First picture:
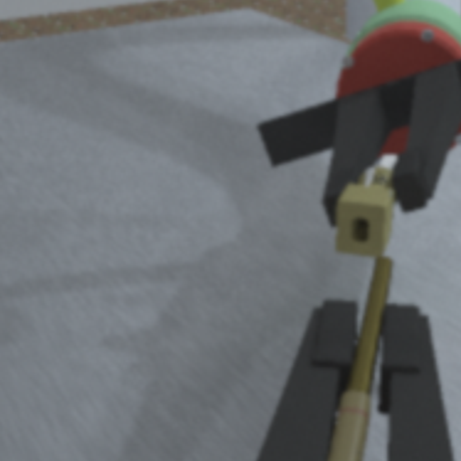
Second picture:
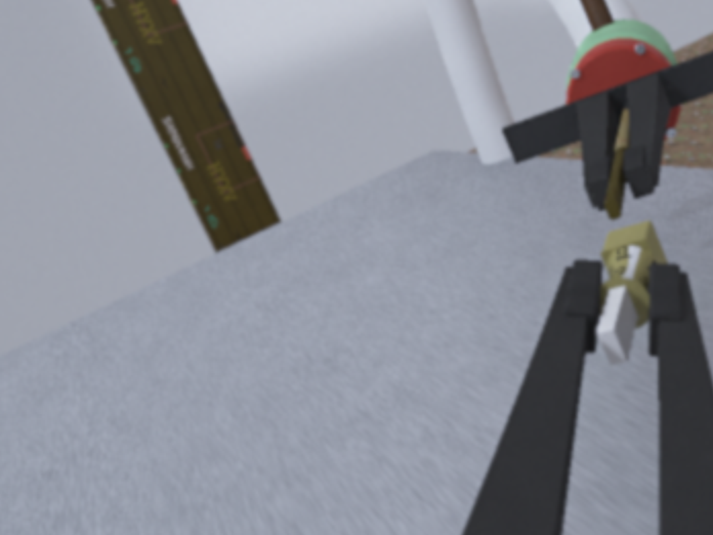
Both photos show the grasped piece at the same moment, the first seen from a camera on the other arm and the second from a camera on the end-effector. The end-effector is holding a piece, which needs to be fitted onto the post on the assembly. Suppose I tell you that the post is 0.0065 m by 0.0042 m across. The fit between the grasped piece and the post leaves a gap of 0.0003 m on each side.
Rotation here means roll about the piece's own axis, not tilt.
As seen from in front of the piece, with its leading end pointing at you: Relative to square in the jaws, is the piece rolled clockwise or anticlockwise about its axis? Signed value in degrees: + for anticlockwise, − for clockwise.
-22.4

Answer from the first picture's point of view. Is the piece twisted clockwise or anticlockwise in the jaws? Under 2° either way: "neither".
Clockwise
